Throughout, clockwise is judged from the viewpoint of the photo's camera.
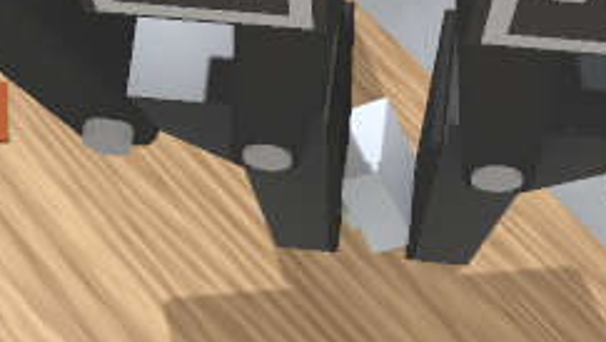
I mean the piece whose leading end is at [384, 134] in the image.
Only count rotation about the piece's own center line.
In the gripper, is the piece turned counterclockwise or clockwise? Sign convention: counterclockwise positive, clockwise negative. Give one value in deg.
28
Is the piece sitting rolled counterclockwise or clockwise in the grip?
Counterclockwise
